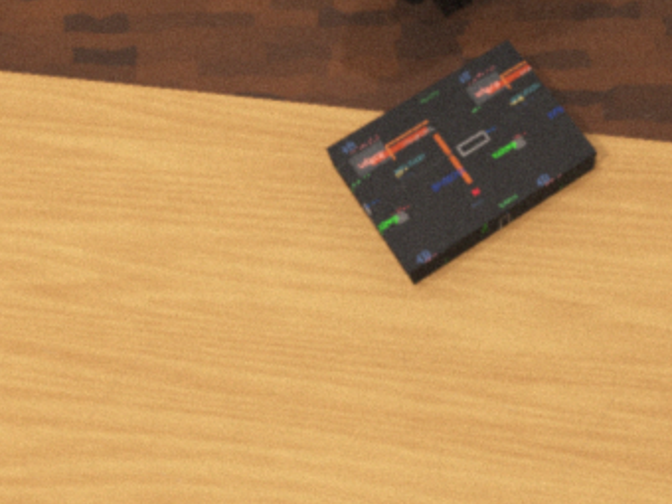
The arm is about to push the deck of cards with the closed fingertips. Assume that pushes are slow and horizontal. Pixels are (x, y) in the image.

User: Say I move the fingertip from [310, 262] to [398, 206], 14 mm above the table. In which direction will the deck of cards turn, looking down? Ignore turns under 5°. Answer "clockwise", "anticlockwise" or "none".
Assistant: none
